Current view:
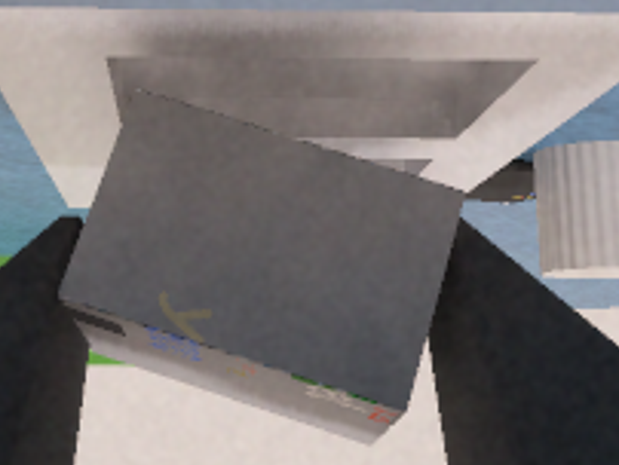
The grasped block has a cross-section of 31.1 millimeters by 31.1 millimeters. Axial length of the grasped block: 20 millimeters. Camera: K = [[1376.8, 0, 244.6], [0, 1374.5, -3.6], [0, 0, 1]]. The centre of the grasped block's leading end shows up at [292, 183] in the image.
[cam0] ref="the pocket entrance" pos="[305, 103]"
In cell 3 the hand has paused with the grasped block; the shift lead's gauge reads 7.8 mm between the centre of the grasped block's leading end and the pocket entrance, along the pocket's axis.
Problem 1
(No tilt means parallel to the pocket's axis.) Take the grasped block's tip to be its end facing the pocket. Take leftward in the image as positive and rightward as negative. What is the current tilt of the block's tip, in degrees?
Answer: -18°
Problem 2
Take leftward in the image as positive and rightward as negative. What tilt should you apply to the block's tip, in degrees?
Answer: 18°
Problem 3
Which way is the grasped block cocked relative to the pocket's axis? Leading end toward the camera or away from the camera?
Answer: Away
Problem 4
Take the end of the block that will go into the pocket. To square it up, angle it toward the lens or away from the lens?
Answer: Toward the lens
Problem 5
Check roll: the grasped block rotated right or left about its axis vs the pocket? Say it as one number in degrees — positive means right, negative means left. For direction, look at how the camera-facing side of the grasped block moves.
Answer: -3
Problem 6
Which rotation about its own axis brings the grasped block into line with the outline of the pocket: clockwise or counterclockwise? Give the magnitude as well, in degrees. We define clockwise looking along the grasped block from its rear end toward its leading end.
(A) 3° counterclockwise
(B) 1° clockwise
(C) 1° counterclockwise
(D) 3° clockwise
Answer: D
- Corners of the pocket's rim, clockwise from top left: [105, 56], [539, 59], [456, 138], [123, 136]
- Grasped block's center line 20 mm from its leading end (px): [229, 378]
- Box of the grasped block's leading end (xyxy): [136, 87, 466, 264]
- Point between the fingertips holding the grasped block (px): [258, 273]
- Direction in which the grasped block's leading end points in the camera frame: [0.31, -0.87, 0.37]
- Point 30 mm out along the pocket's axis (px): [309, 415]
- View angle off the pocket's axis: 78°
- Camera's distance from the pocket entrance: 13.8 cm
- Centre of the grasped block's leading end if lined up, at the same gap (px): [306, 180]
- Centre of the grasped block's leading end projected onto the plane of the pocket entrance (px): [291, 108]
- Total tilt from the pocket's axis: 19°
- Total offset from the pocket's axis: 3 mm
